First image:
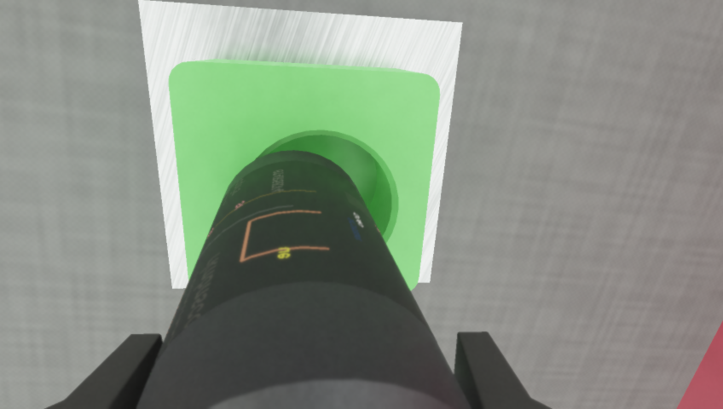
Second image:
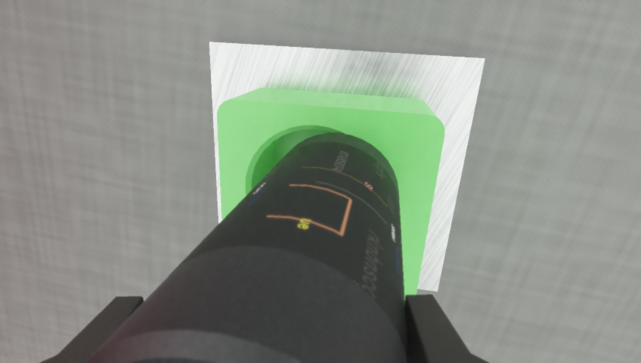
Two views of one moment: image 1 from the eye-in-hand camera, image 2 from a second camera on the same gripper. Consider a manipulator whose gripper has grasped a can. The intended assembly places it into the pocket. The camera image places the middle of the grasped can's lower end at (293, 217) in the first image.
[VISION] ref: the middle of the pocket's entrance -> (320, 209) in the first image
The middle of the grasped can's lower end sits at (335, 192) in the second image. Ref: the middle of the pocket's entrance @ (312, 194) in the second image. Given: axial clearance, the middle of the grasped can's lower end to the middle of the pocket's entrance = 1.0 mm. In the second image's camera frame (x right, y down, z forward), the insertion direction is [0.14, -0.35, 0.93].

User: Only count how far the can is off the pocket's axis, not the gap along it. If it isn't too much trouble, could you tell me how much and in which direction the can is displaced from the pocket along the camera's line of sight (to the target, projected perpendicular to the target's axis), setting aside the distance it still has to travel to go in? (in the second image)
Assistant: 5 mm toward the camera

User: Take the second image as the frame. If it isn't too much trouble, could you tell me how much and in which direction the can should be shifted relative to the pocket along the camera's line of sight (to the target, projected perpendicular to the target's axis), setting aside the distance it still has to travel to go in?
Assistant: 5 mm away from the camera

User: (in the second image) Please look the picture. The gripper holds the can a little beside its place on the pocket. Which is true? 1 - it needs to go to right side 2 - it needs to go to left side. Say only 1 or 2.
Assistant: 2

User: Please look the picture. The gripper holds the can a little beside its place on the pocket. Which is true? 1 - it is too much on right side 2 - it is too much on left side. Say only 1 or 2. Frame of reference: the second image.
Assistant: 1

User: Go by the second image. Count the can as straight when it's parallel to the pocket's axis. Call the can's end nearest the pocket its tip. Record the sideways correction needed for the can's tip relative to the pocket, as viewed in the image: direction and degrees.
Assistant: Left, 2°

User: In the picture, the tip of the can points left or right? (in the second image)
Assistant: right
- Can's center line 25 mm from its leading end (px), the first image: (295, 248)
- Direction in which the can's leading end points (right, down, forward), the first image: [-0.17, -0.35, 0.92]
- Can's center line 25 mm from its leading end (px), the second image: (325, 220)
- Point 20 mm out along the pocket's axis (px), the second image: (303, 216)
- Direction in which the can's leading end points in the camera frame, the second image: [0.18, -0.34, 0.92]
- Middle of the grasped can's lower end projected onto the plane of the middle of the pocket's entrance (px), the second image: (336, 191)
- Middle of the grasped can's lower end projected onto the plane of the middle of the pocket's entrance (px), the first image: (293, 216)

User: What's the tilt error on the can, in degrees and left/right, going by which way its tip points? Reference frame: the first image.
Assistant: 2° left
